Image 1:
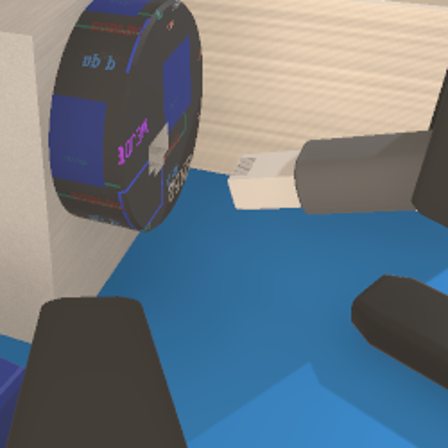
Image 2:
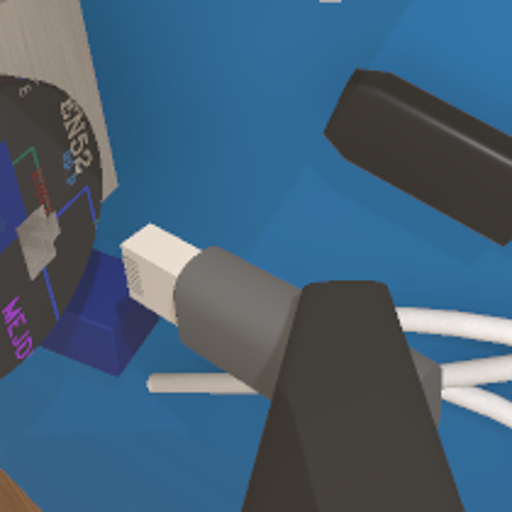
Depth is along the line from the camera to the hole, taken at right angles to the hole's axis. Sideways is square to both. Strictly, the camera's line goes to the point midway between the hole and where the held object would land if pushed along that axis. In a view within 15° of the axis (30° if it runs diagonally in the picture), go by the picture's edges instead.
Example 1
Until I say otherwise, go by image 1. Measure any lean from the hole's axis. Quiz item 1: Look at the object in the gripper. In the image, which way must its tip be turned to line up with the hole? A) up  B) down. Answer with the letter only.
A

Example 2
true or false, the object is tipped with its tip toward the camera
false

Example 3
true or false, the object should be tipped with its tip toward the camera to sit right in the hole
true

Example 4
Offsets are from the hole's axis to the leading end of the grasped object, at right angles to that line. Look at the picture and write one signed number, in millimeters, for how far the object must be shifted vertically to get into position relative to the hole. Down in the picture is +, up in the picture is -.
-4 mm

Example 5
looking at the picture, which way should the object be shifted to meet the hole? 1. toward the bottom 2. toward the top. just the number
2

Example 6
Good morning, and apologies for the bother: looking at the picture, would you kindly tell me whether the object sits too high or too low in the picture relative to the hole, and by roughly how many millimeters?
Too low, by 4 mm
